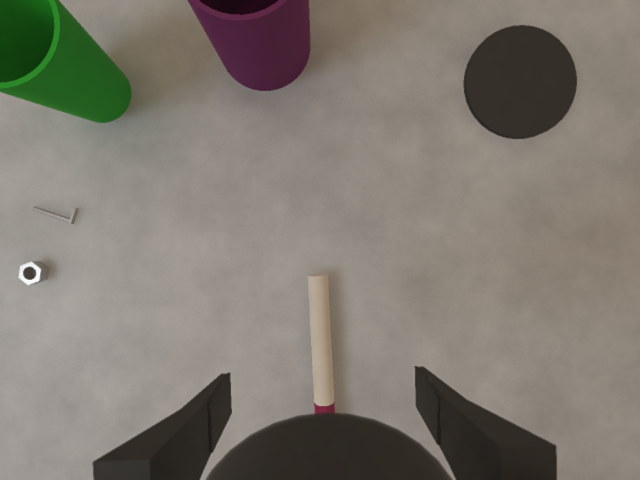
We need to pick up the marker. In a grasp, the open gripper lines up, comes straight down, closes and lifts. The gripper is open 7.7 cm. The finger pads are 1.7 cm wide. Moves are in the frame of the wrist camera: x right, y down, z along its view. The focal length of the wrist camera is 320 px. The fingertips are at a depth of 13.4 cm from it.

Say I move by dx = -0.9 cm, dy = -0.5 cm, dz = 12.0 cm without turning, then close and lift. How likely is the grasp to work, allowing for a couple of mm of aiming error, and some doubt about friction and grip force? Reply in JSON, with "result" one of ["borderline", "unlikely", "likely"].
{"result": "likely"}
